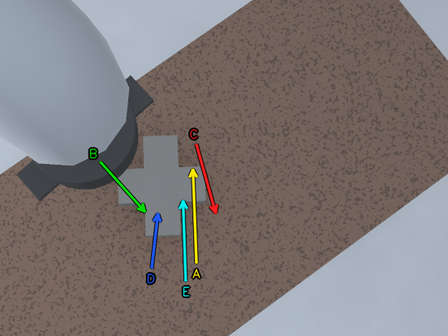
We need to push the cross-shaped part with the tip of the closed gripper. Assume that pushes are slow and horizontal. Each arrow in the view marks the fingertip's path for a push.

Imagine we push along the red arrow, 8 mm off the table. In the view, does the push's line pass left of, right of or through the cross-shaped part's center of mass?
Right of it

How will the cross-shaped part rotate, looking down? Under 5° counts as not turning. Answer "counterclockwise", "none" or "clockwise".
clockwise
